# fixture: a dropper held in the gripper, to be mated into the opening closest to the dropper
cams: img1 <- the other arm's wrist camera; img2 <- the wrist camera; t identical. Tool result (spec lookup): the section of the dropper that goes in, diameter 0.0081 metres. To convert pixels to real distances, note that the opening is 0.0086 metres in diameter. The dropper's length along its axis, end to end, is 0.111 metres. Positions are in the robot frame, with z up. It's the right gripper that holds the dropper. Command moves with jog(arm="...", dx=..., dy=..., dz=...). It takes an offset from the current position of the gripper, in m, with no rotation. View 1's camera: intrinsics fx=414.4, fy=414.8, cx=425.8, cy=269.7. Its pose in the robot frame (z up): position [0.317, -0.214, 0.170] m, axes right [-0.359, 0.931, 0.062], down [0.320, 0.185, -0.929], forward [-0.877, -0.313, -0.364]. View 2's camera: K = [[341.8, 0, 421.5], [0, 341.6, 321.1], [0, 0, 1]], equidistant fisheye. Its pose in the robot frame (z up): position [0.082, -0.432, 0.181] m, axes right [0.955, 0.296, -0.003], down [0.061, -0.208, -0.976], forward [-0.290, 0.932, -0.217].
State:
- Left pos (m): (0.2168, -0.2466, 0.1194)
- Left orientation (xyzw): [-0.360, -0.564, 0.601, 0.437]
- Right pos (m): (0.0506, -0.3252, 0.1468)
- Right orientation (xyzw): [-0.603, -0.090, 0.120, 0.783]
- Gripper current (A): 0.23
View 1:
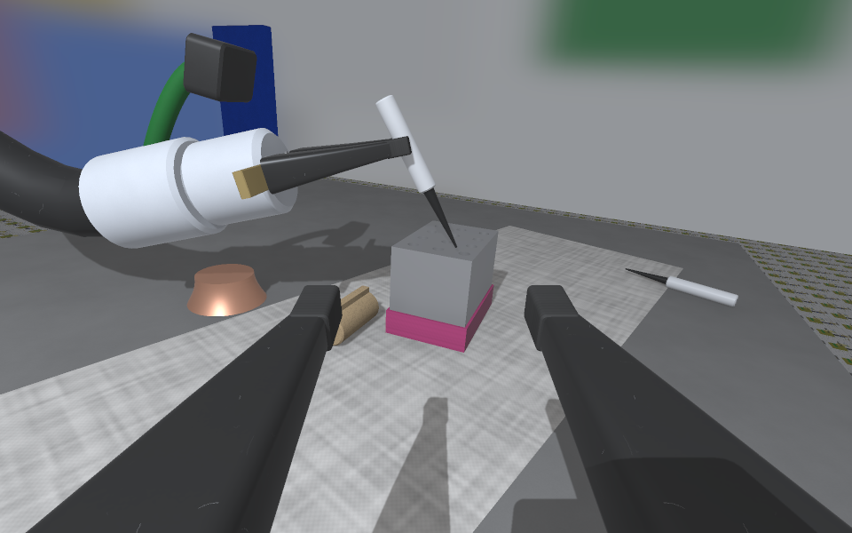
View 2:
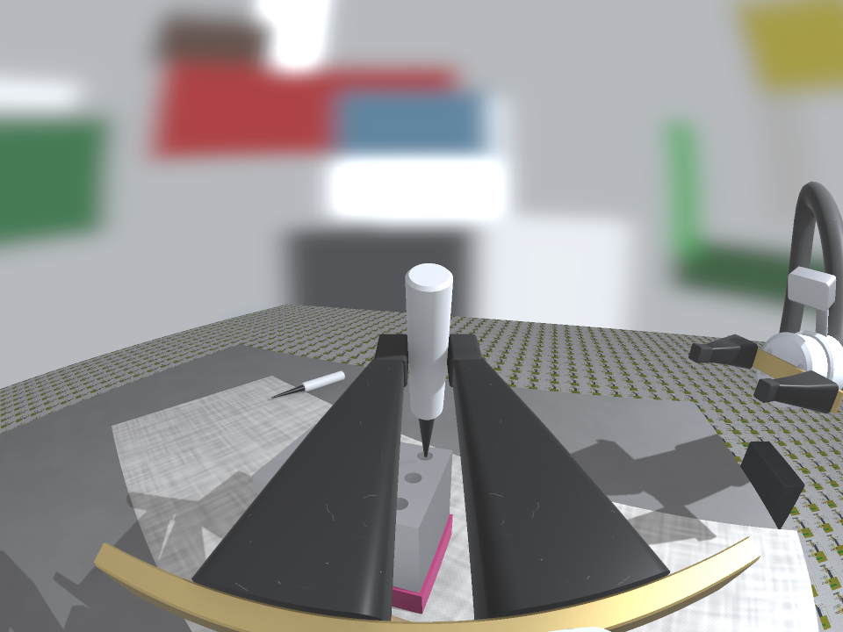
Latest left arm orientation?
[-0.360, -0.564, 0.601, 0.437]
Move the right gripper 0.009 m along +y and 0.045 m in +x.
jog(arm="right", dx=0.0450, dy=0.0090, dz=0.0000)
